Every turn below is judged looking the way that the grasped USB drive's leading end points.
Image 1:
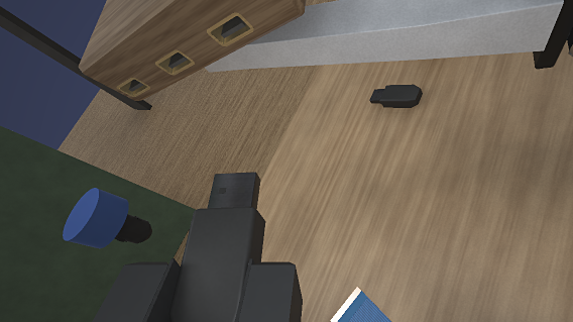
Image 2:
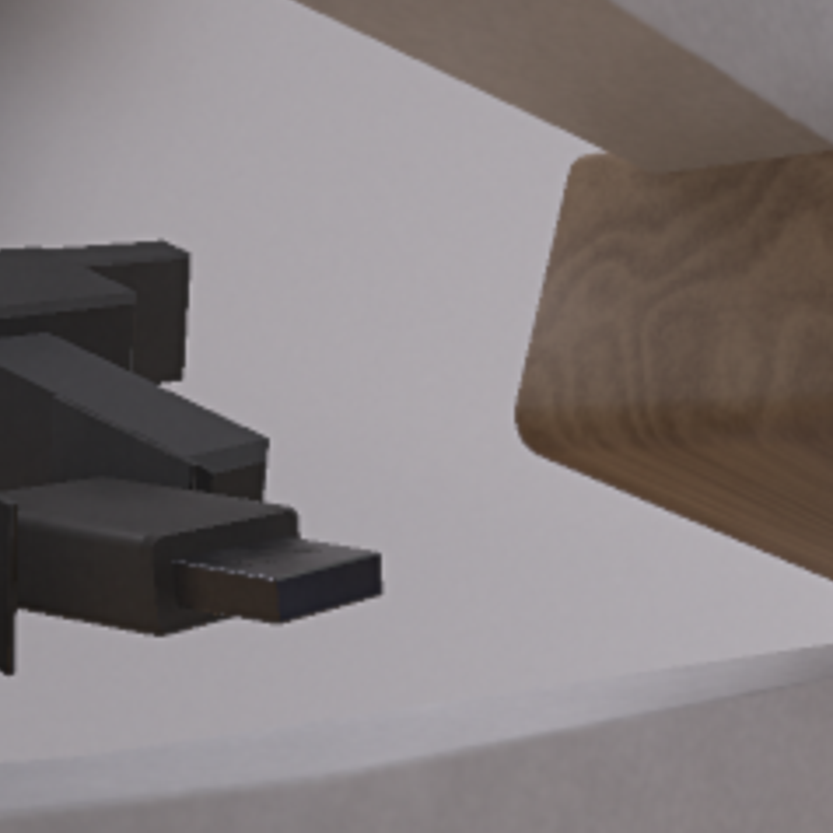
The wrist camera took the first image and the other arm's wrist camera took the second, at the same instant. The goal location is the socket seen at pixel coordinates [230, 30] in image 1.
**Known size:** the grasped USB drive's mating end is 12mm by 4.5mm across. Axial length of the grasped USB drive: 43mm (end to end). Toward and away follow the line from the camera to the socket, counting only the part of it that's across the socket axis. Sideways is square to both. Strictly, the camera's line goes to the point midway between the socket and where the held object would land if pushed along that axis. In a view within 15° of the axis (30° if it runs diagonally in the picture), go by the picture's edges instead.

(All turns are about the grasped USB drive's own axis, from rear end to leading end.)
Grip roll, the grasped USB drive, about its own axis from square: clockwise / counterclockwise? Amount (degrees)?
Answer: counterclockwise, 4 degrees
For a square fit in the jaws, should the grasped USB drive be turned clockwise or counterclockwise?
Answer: clockwise
